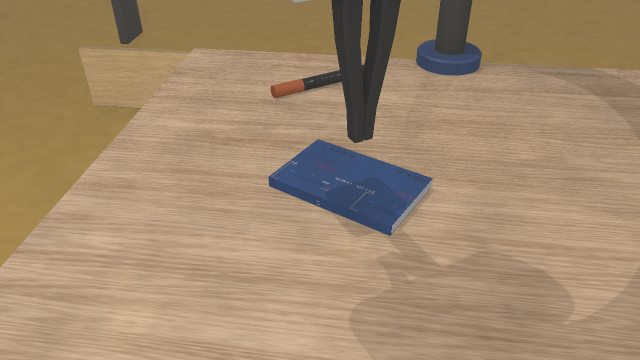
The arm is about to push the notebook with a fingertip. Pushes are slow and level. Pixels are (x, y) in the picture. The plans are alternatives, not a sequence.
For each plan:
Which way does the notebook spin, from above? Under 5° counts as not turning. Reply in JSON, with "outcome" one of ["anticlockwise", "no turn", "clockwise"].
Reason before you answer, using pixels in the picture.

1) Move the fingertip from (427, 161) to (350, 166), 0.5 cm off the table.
Center of mass: (350, 182)
Looking along the push, its line passes 2.8 cm right of the center of mass.
Pushing on the right turns it counterclockwise.
Answer: {"outcome": "anticlockwise"}

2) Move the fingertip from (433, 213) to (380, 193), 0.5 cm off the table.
Center of mass: (350, 182)
Looking along the push, its line passes 0.1 cm right of the center of mass.
That leaves almost no lever to turn it.
Answer: {"outcome": "no turn"}

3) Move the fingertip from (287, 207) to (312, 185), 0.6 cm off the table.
Center of mass: (350, 182)
Looking along the push, its line passes 2.7 cm left of the center of mass.
Pushing on the left turns it clockwise.
Answer: {"outcome": "clockwise"}

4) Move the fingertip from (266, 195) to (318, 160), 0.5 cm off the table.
Center of mass: (350, 182)
Looking along the push, its line passes 4.8 cm left of the center of mass.
Pushing on the left turns it clockwise.
Answer: {"outcome": "clockwise"}

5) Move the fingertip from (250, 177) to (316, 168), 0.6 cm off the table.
Center of mass: (350, 182)
Looking along the push, its line passes 3.1 cm left of the center of mass.
Pushing on the left turns it clockwise.
Answer: {"outcome": "clockwise"}

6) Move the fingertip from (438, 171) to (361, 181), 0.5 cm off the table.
Center of mass: (350, 182)
The line of the push goes through the center of mass.
The fingertip meets that side 44° from head-on, so it slides along it, and the force ends up left of the center of mass.
That turns it clockwise.
Answer: {"outcome": "clockwise"}
